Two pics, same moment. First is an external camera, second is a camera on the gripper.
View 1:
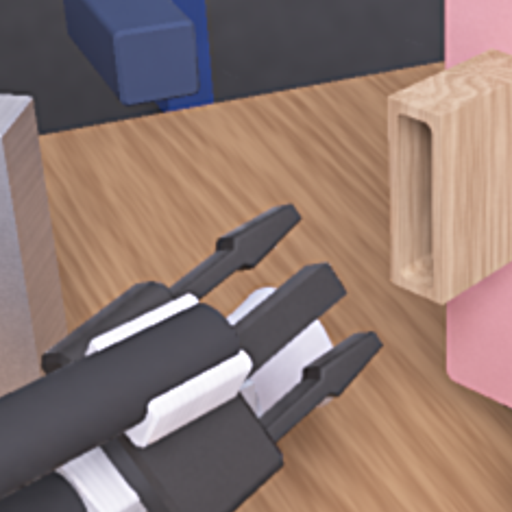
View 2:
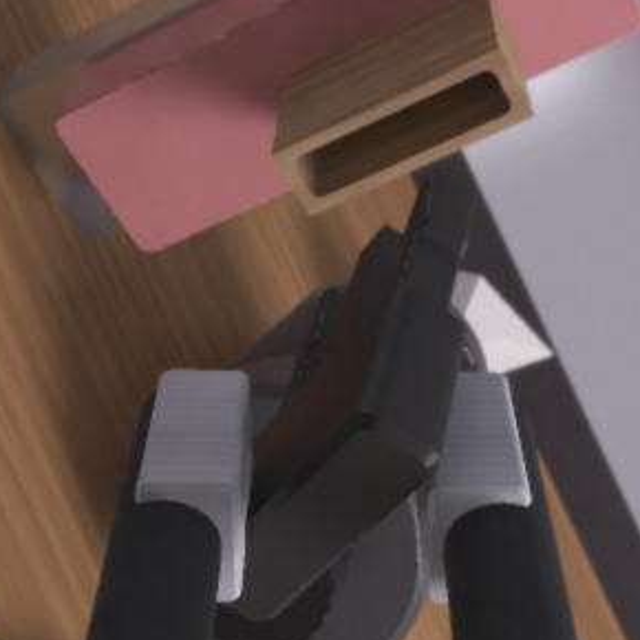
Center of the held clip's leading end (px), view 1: [328, 277]
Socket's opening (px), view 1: [415, 203]
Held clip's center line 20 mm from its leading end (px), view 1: [238, 352]
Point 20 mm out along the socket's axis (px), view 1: [333, 248]
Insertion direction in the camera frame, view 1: [0.55, -0.39, 0.73]
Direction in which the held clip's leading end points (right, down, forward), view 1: [0.56, -0.57, 0.61]
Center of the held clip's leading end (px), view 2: [394, 248]
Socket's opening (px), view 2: [401, 135]
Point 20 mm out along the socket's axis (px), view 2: [402, 207]
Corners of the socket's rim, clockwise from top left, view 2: [290, 160], [491, 66], [515, 110], [315, 200]
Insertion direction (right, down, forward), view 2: [0.04, -0.44, 0.90]
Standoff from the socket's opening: 24 mm
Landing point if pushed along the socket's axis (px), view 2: [393, 157]
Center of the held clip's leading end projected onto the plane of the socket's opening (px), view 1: [427, 221]
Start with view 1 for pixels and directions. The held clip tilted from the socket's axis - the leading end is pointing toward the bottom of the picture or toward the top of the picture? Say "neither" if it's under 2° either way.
Up
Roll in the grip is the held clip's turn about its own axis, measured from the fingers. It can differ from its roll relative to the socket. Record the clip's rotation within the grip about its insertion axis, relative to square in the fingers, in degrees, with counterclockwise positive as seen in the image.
-31°
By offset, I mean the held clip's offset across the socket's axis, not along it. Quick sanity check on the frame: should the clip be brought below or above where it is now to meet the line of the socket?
Above
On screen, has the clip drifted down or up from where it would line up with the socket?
Down
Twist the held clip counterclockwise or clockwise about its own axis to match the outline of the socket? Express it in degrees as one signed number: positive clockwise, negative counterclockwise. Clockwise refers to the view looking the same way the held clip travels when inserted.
+29
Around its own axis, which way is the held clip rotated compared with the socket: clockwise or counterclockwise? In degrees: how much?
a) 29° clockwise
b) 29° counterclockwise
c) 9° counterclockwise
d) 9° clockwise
b
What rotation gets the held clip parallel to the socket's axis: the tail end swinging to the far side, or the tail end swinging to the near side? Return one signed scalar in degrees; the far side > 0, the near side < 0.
-8
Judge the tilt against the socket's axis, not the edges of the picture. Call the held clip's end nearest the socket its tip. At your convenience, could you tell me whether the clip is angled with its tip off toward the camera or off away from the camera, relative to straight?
Toward
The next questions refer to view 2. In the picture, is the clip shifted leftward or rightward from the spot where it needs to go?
It's shifted leftward.
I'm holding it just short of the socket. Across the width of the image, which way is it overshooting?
To the left.
